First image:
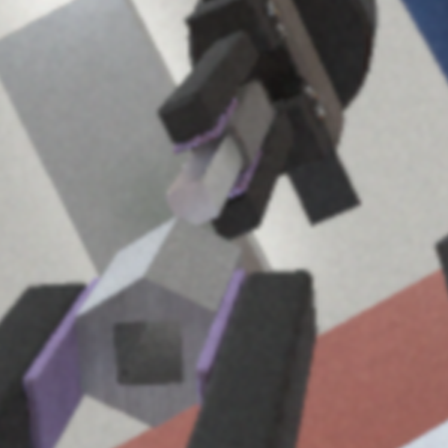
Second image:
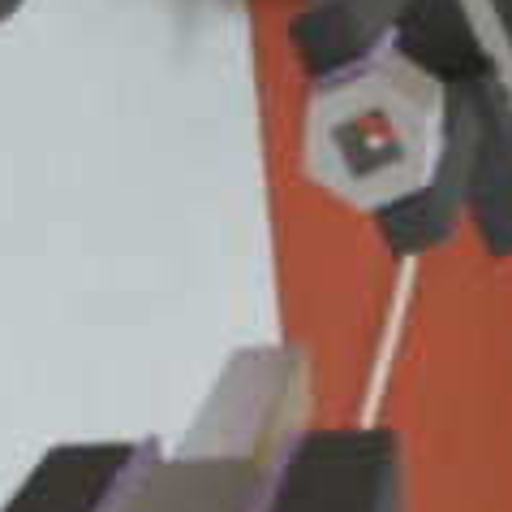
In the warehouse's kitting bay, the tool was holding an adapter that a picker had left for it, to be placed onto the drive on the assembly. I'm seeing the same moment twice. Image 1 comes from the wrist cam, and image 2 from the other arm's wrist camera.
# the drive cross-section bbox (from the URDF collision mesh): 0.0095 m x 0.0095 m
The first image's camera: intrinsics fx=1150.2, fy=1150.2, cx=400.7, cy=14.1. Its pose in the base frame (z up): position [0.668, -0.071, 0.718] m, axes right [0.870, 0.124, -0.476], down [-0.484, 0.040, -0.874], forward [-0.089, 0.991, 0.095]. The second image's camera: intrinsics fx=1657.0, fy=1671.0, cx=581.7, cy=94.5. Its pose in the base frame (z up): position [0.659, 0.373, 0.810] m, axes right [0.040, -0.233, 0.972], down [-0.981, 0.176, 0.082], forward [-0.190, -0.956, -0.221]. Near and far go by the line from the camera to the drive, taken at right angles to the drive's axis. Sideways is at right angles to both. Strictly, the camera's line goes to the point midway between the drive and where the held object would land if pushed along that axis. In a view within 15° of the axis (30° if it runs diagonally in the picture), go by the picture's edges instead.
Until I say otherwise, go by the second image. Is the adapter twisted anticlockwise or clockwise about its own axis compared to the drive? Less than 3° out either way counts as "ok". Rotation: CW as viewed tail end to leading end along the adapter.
Clockwise
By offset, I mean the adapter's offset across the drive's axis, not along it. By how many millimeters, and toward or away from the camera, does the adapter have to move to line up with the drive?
15.4 mm away from the camera.
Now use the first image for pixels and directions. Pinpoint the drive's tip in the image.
[192, 205]
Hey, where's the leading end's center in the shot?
[183, 282]
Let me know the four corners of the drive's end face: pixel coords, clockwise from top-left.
[164, 195], [201, 178], [219, 215], [182, 231]
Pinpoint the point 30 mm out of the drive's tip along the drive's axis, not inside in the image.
[164, 254]
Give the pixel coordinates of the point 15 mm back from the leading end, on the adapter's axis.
[164, 321]
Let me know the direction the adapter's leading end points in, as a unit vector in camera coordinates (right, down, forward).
[0.01, -0.17, 0.99]
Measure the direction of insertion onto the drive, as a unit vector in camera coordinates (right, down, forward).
[0.01, -0.17, 0.99]
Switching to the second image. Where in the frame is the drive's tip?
[272, 380]
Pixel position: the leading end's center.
[367, 143]
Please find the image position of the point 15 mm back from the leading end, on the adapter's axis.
[377, 124]
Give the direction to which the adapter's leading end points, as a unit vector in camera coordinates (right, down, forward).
[0.00, 0.19, -0.98]
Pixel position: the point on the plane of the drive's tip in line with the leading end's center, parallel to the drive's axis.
[299, 264]
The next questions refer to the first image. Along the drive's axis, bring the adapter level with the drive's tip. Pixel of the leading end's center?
[242, 161]
